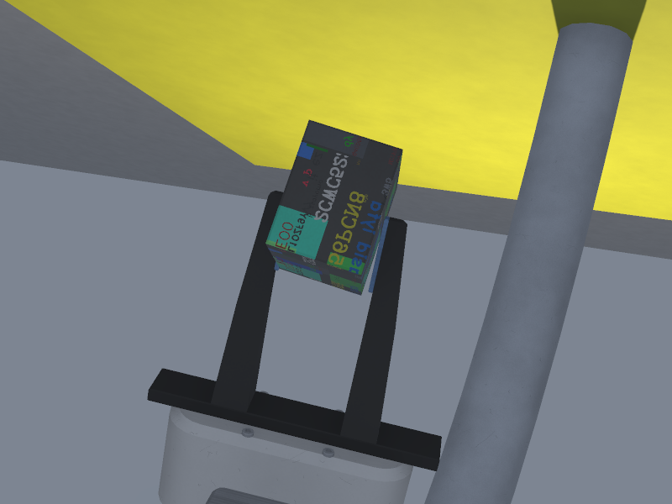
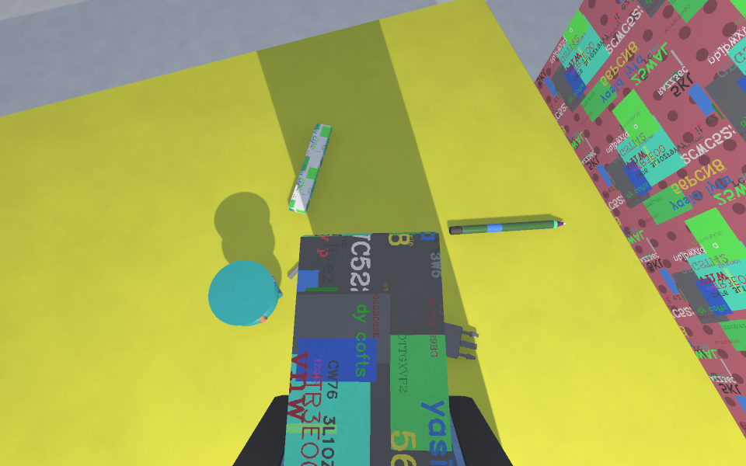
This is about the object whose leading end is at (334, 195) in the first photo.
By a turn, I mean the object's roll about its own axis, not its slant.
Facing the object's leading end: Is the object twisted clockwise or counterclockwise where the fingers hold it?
Clockwise

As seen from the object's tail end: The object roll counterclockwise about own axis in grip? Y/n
Yes
